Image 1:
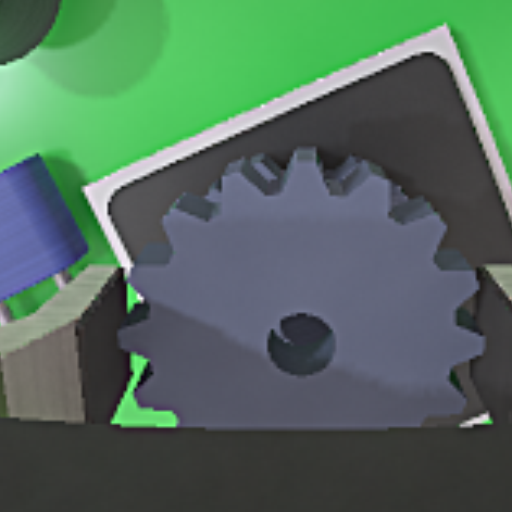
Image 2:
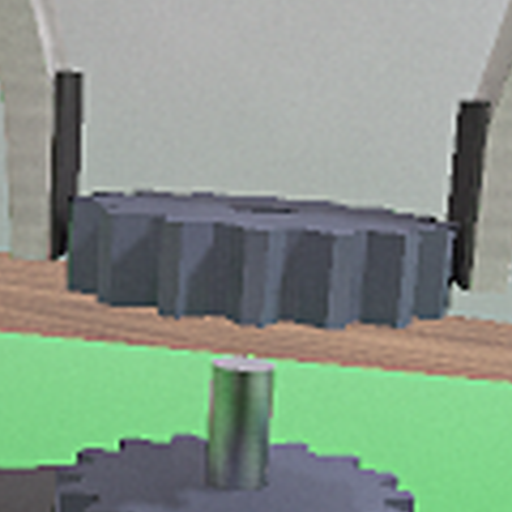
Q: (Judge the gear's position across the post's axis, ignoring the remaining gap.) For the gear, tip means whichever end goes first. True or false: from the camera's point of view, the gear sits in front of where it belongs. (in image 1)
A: True

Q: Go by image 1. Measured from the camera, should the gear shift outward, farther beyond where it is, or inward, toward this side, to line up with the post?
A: Outward

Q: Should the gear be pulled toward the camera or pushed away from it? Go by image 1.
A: pushed

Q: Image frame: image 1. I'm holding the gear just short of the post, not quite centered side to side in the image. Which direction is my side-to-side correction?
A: Rightward.
